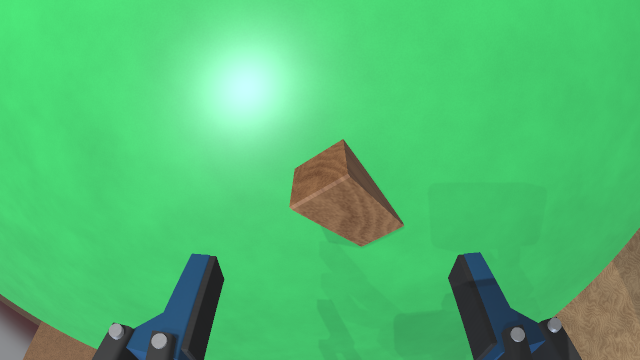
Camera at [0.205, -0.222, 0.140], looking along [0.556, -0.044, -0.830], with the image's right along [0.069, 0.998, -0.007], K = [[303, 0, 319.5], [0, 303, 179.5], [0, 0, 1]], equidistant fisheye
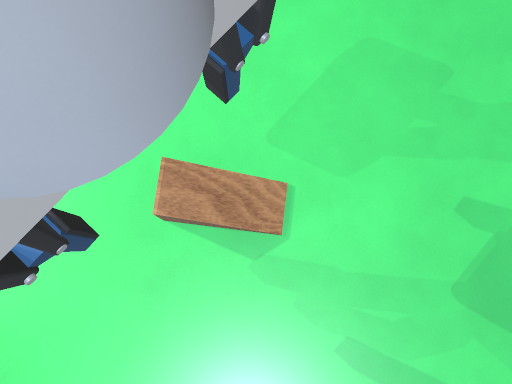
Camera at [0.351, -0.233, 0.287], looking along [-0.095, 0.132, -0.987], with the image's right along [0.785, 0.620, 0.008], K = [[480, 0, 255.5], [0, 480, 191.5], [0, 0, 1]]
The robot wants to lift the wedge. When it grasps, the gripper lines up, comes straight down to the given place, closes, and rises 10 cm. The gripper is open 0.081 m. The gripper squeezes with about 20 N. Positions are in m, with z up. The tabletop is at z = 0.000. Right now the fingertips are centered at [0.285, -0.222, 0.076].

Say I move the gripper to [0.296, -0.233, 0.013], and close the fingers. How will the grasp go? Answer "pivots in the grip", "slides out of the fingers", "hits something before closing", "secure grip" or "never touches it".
secure grip
